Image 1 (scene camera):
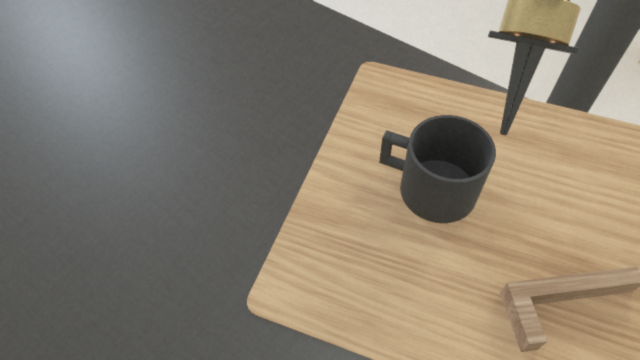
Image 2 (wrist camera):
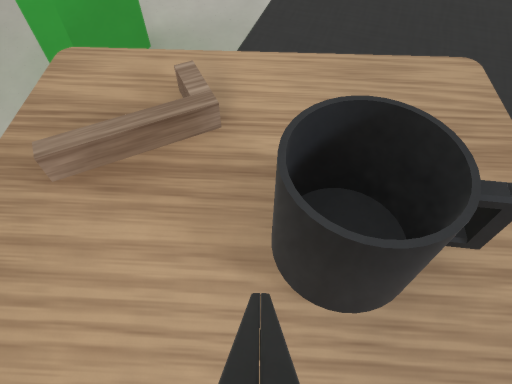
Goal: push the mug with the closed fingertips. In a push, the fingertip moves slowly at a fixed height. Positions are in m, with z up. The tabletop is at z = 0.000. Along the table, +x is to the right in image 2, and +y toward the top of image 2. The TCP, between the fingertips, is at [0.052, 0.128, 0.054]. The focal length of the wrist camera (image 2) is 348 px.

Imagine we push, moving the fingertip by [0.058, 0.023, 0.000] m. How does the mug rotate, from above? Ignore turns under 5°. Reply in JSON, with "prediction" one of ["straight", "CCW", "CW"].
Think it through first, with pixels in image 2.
The push goes from [260, 297] to [392, 245].
In image 2, it goes mostly right.
The center of mass is at [363, 216]. Projected to the push's height, it's at [374, 192].
The push's line passes below the center of mass.
Pushing right, below the center of mass, turns it counterclockwise.
Answer: {"prediction": "CCW"}
